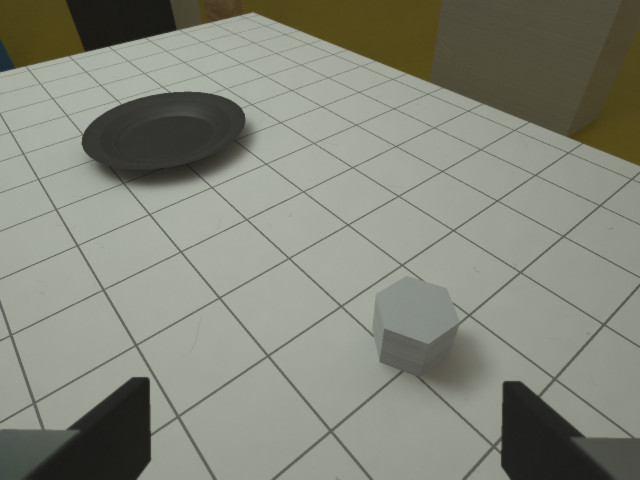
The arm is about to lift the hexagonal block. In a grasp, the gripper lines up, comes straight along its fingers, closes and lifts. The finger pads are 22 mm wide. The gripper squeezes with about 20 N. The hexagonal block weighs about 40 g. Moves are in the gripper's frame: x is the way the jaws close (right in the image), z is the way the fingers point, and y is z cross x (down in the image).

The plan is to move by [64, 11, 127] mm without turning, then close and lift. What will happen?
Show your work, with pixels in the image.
Open fingertips: [364, 332] and [528, 333]
Their height above the table: 18 mm
Way in: clear.
The fingers overlap it by 22 mm from their tips.
Width at the pads: 40 mm
Once gripped, the pads press on it head-on.
Weight: about 40 g
Center of mass: [412, 325]
The pads can hold that.
Answer: It's held firmly, and lifts cleanly.

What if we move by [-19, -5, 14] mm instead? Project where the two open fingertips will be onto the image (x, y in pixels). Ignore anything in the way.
[108, 377] and [414, 380]

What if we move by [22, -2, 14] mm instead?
[247, 390] and [559, 394]

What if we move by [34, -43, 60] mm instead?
[300, 241] and [531, 242]

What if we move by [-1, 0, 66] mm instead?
[216, 344] and [434, 345]

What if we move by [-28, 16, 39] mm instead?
[121, 410] and [374, 414]

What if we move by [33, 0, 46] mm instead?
[294, 360] and [542, 362]

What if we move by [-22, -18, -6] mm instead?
[53, 354] and [419, 358]

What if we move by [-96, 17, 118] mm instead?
[67, 345] and [231, 347]
